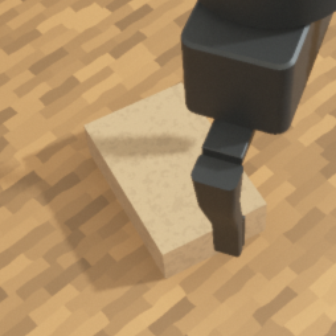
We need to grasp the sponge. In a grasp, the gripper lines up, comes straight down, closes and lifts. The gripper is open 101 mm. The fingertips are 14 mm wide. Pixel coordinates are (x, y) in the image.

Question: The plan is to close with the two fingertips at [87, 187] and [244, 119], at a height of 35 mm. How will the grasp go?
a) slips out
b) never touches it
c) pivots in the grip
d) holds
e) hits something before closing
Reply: b
